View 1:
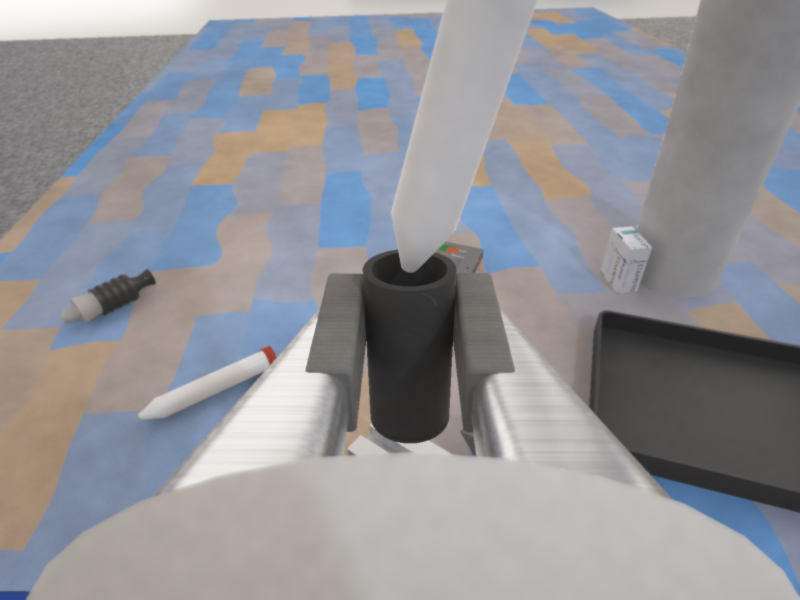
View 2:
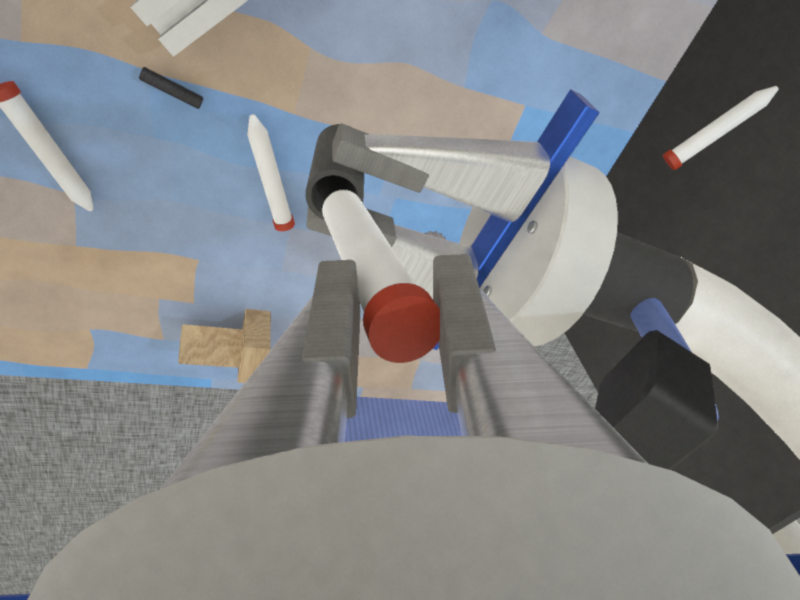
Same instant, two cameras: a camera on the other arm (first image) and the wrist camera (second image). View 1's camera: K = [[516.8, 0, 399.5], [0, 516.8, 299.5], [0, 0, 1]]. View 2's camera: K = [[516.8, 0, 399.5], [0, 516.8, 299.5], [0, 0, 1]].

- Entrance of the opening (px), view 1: [409, 268]
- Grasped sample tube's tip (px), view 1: [408, 267]
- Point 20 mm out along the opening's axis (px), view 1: [409, 180]
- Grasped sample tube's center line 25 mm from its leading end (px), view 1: [441, 163]
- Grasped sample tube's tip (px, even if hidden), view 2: [336, 198]
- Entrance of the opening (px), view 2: [334, 196]
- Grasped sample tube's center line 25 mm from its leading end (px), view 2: [349, 222]
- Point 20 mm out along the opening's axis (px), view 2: [330, 225]
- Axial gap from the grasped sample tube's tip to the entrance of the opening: 1 mm
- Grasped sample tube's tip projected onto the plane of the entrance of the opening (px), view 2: [337, 198]
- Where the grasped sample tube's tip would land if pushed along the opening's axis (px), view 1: [408, 270]
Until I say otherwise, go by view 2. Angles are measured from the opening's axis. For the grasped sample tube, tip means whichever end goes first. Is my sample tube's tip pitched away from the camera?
Yes.
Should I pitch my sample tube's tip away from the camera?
No.
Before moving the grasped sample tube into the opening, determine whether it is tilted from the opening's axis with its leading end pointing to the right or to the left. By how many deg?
11.2 degrees left
